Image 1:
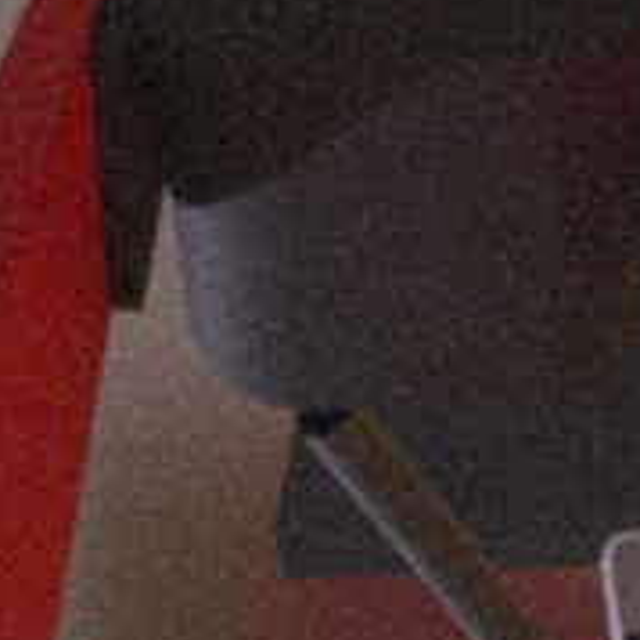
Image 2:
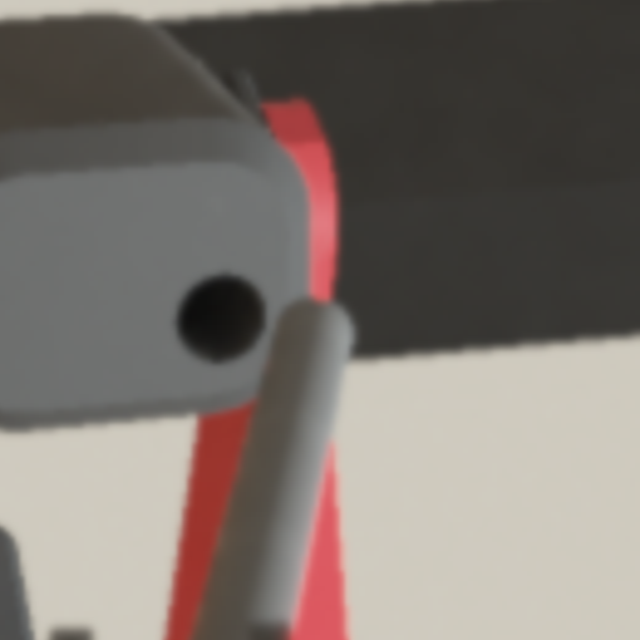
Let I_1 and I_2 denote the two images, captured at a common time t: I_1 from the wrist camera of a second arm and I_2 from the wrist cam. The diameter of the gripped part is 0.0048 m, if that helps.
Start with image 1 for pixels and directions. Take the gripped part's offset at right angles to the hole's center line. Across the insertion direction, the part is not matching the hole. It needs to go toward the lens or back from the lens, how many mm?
Toward the lens, 6.6 mm.
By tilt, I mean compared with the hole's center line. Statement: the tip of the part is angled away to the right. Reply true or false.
false
